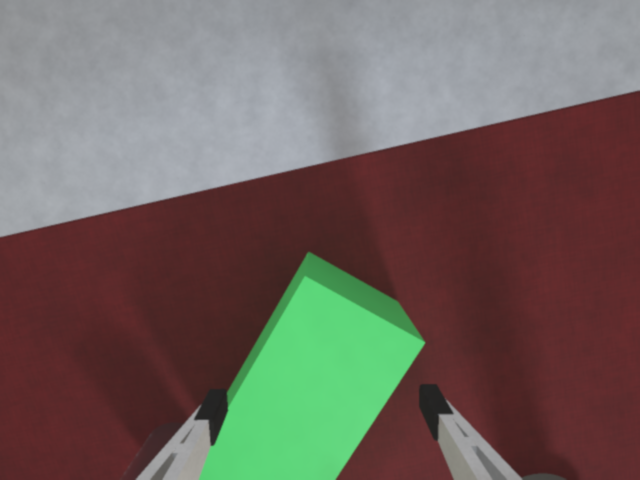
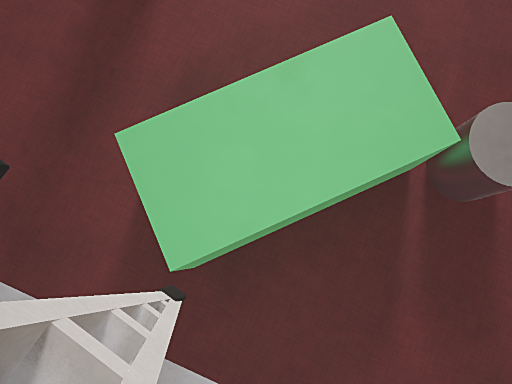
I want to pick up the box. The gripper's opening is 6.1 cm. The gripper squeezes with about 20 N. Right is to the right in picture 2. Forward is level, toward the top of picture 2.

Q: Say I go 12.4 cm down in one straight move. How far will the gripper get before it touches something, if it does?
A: All the way
